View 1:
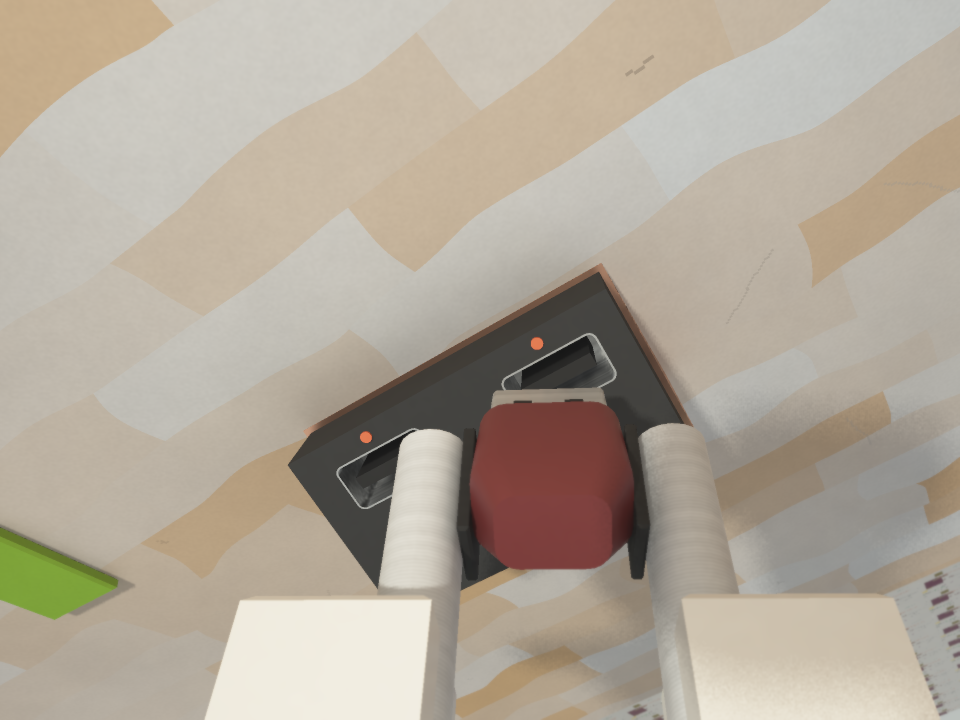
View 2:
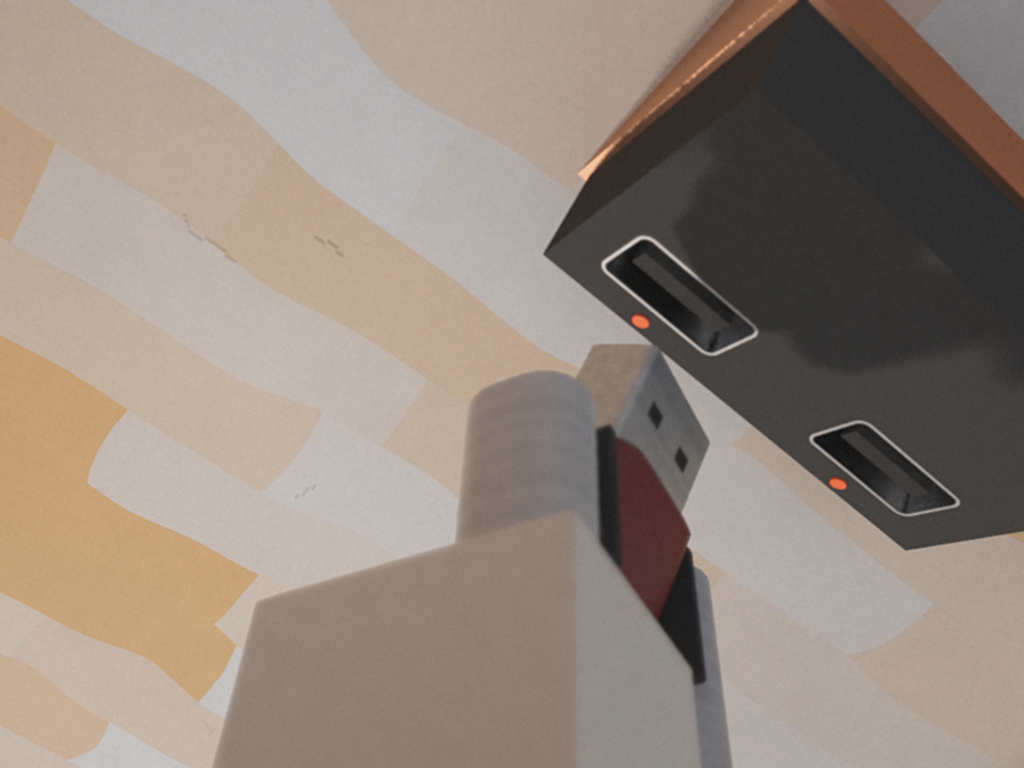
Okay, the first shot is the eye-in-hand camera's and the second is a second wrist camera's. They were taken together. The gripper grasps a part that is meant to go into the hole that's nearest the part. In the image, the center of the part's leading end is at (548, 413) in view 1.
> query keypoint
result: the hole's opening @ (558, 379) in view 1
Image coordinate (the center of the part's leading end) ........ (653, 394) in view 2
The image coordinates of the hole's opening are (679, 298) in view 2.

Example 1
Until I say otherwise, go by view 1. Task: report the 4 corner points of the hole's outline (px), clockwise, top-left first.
(500, 381), (591, 332), (617, 376), (527, 423)
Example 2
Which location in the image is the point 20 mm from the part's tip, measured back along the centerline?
(550, 476)
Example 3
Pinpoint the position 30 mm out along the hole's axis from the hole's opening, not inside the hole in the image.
(564, 459)
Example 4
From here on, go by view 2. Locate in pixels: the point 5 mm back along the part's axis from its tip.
(636, 431)
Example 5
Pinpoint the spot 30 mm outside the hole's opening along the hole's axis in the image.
(572, 522)
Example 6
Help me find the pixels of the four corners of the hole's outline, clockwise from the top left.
(600, 265), (645, 235), (759, 331), (708, 355)
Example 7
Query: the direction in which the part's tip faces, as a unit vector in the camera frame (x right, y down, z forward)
[0.42, -0.76, 0.50]
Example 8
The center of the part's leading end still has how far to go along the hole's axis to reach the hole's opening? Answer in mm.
12.4 mm
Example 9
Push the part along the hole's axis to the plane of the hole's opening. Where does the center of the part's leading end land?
(692, 309)
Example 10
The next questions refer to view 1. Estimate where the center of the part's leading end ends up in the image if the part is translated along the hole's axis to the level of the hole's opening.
(547, 385)
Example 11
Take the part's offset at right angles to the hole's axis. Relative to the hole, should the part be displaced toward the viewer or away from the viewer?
Toward the viewer
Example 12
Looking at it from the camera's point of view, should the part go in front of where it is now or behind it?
front
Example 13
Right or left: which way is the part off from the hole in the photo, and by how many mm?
Left, 1.8 mm
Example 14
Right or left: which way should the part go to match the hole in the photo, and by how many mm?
Right, 1.8 mm
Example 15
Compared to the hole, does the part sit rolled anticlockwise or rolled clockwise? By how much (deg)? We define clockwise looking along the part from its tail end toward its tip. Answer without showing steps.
28° clockwise
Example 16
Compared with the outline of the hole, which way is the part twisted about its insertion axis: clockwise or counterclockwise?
It's twisted clockwise.
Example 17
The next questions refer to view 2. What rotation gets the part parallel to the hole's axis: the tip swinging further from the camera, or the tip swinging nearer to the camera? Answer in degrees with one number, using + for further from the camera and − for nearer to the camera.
0
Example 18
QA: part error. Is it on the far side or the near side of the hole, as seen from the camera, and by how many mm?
Far side, 0.8 mm
